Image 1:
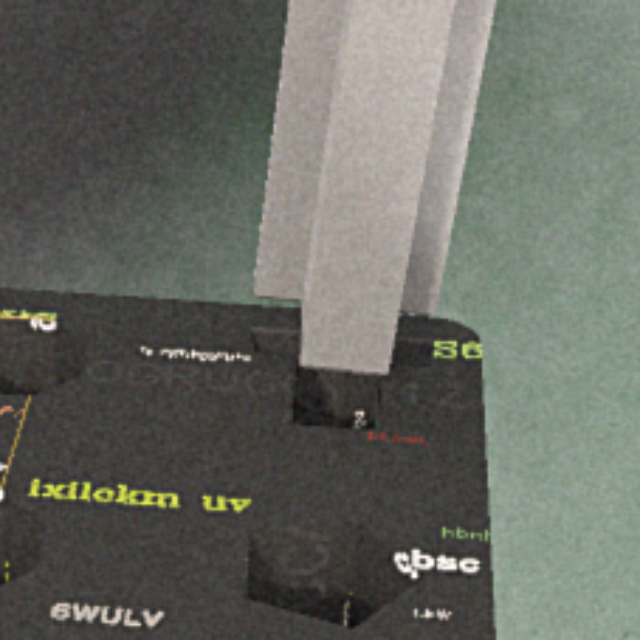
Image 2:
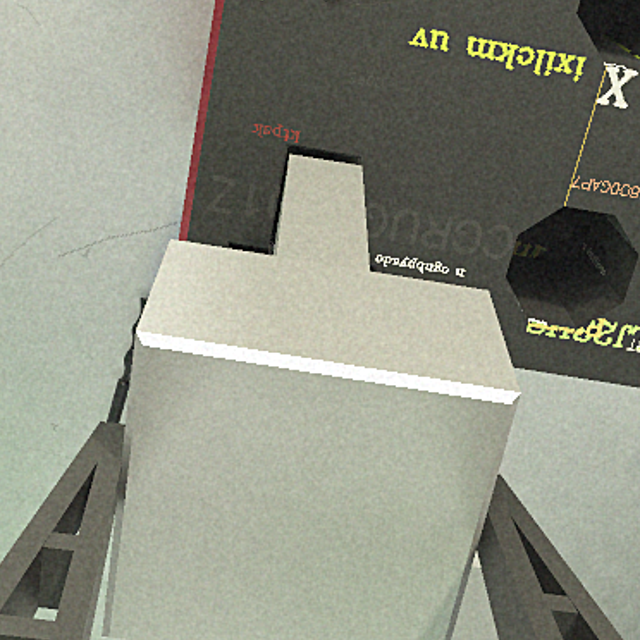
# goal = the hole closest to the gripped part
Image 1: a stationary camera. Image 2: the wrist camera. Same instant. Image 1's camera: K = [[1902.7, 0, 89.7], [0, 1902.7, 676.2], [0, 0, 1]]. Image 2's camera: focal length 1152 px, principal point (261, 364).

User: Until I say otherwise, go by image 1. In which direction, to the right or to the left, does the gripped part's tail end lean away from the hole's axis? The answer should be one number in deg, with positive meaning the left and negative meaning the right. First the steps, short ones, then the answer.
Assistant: Tip at (343, 330)
30 mm back along its center line: (372, 148)
If it were straight, that would be at (360, 148)
The difference has a component of 11.3 px to the right
At about 6.83 px/mm, that's 11.3 / 6.83 = 1.7 mm
Its tail end leans asin(1.7 / 30) = 3° that way, so its tip points to the left
So: -3
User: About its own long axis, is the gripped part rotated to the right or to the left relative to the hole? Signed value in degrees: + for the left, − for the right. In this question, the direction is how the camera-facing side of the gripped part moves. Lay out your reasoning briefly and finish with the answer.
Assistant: Across its tip, its midline runs from (258, 321) to (428, 339)
Matched to the hole, that would run from (258, 320) to (428, 340)
So it's rolled about 2° to the right
So: -2
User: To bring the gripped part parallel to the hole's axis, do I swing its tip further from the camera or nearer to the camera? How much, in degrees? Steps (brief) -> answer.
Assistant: If it were straight, the gripped part would be seen about 62° from end-on
It's seen about 63° from end-on
Its tail end leans 63 - 62 = 1° further from the camera, so its tip points nearer to the camera
So: 1° further
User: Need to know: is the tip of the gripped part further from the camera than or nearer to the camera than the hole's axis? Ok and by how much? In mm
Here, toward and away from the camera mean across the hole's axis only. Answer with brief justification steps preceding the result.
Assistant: Image 1: tip at (343, 330), hole at (338, 378)
Image 2: tip at (312, 232), hole at (308, 224)
Let g be the gap along the axis, d the offset away from image 1's camera, and s the offset to the right in image 1
s ≈ 0.0 mm
In image 1 it looks 7.5 mm out along the axis: 0.87 g + 0.5 d = 7.5
In image 2 it looks 1.6 mm out along the axis: 0.32 g + 0.9 d - 0.3 s = 1.6
Solving: g = 9.6 mm, d = -1.6 mm
So: 1.6 mm nearer
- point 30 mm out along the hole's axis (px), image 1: (355, 204)
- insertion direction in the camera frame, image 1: [0.00, 0.78, 0.63]
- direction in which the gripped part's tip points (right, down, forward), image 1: [-0.06, 0.78, 0.62]
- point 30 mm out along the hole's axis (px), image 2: (315, 280)
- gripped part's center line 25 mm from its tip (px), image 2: (309, 282)
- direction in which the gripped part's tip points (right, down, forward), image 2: [0.06, -0.44, 0.90]
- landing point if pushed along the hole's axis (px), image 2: (310, 216)
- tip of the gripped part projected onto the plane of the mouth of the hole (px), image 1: (337, 383)
